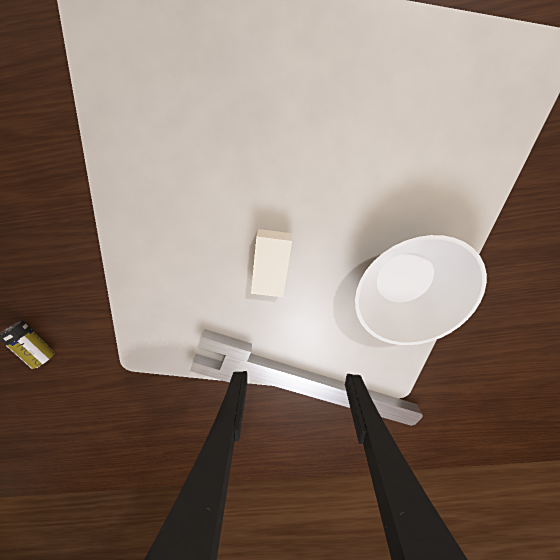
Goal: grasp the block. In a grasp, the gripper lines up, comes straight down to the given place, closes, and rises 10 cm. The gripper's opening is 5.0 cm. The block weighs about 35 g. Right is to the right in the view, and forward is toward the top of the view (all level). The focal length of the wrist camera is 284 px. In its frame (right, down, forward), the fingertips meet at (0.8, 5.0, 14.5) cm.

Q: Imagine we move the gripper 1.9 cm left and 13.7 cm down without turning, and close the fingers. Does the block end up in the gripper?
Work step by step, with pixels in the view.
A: Open fingertips: (243, 264) and (297, 265)
Their height above the table: 1.6 cm
Way in: clear.
The fingers overlap it by 0.5 cm from their tips.
Width at the pads: 3.2 cm
Once gripped, the pads press on it about 5° from head-on.
Weight: about 35 g
Center of mass: (271, 263), 0.2 cm horizontally from the middle of where it's gripped
The pads can hold that.
Answer: Yes
